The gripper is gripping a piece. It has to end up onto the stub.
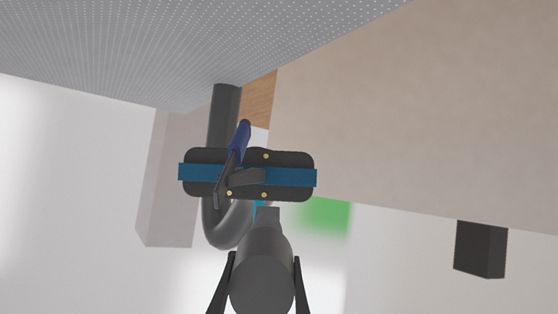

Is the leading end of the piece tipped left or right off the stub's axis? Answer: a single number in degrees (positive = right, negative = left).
0
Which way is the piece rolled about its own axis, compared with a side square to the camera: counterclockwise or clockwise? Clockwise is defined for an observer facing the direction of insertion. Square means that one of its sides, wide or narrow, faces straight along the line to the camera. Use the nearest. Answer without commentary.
counterclockwise
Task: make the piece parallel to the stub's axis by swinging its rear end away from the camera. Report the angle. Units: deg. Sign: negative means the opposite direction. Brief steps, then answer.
If it were straight, the piece would be seen about 40° from end-on
It's seen about 30° from end-on
Its rear end leans 40 - 30 = 10° closer to the camera, so its leading end points farther from the camera
Answer: +10
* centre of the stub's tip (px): [216, 200]
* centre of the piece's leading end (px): [267, 224]
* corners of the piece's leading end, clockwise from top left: [256, 205], [280, 206], [279, 242], [256, 241]
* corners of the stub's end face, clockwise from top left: [214, 192], [216, 192], [218, 208], [215, 208]
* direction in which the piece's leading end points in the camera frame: [0.00, -0.31, 0.95]
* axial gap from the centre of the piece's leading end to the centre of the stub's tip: 9.9 mm
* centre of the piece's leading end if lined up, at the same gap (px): [212, 210]
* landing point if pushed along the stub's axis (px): [269, 213]
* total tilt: 10 deg
